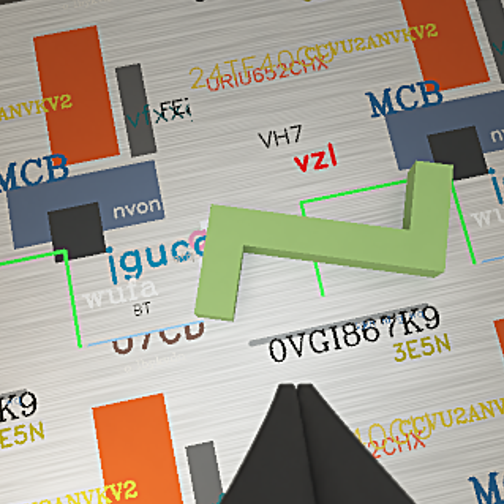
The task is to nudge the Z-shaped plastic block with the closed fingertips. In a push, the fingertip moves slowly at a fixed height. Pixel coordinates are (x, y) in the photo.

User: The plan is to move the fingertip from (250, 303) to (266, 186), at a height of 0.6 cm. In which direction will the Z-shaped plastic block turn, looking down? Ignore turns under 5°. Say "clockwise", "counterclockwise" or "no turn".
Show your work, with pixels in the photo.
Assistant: In the photo, it goes mostly up.
The center of mass is at (324, 241).
The push's line passes left of the center of mass.
Pushing up, left of the center of mass, turns it clockwise.
Answer: clockwise
